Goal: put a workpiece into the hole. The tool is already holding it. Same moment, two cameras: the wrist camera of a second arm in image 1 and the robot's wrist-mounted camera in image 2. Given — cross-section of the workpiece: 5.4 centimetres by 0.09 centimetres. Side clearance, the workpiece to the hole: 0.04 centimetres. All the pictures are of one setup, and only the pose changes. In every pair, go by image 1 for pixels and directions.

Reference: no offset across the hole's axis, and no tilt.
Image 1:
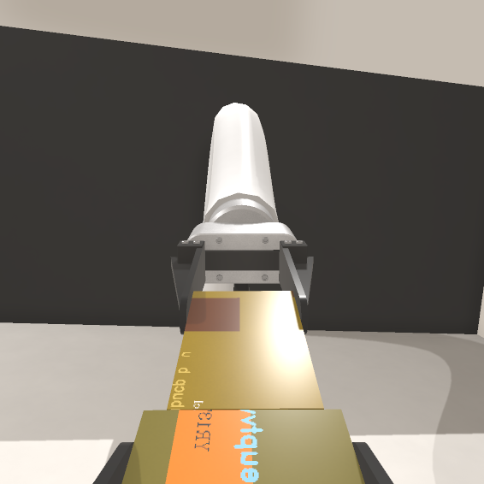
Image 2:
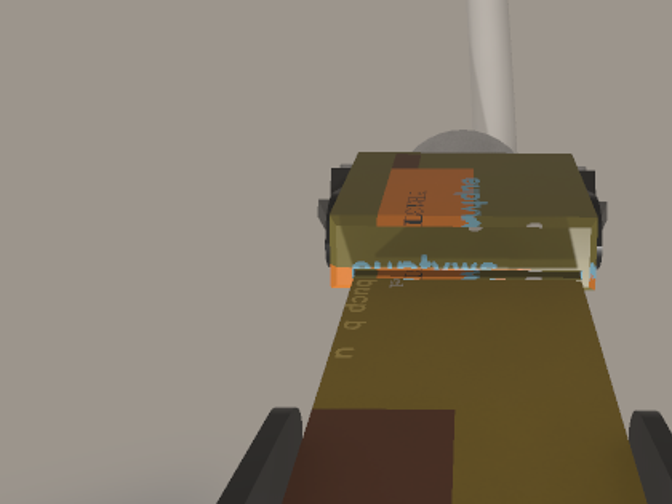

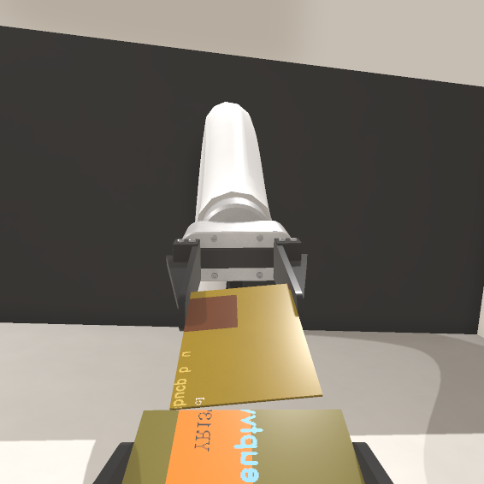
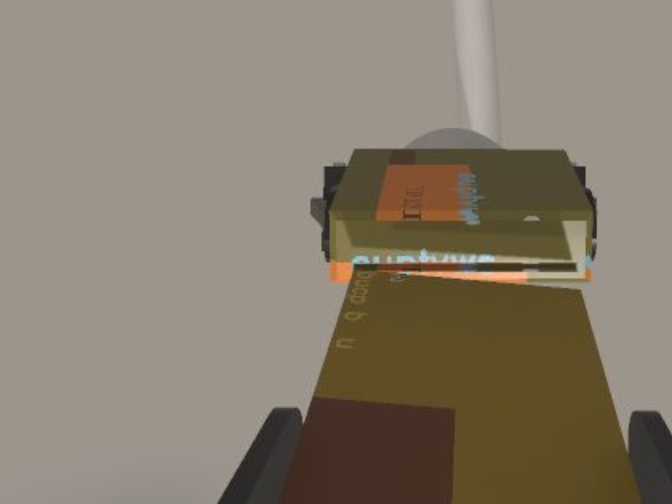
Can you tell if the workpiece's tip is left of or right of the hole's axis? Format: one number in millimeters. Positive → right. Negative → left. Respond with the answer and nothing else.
0
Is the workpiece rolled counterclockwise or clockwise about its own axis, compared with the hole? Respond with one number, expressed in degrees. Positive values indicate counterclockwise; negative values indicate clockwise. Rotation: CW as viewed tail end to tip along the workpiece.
-5
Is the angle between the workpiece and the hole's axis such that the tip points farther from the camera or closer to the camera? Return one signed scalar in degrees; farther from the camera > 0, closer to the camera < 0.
0
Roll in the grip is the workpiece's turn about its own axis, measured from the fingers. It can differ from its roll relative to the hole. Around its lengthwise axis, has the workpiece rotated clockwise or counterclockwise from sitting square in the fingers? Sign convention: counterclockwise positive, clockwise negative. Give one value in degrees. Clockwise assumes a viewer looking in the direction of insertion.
-5
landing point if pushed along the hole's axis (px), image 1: x=246, y=416
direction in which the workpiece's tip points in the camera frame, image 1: [0.04, 0.33, -0.94]

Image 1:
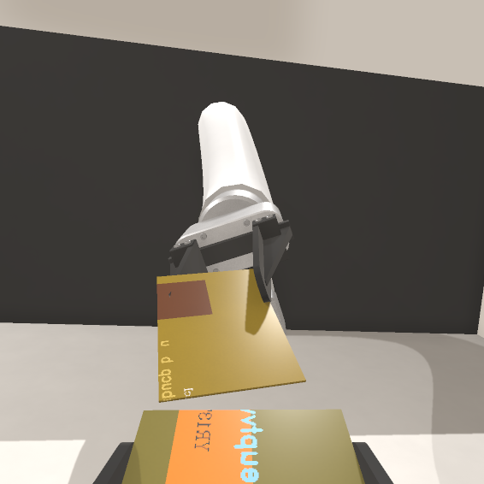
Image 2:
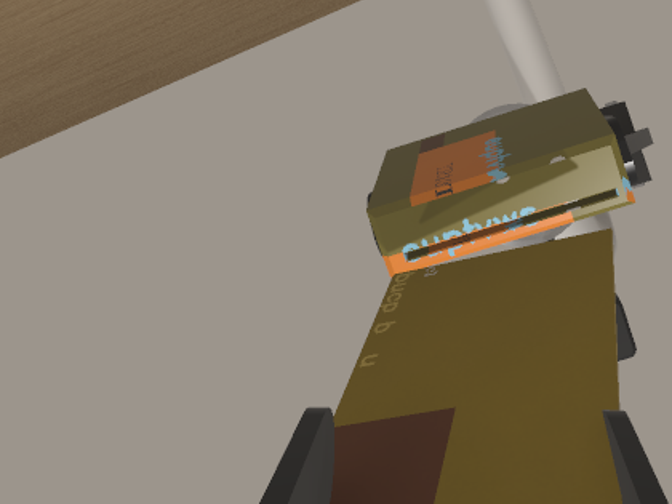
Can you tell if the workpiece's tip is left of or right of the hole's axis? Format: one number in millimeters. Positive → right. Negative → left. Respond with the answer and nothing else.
-4
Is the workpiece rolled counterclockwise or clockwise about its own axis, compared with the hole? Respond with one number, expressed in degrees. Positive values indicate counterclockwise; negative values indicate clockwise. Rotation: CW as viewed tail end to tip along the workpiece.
0
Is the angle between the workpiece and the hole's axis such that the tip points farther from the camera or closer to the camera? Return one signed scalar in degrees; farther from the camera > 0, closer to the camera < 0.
5
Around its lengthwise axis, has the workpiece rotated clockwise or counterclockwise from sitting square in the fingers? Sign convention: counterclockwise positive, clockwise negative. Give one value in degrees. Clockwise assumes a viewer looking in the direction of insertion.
20
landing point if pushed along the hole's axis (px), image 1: x=234, y=414
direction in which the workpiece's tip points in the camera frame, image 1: [0.20, 0.40, -0.89]
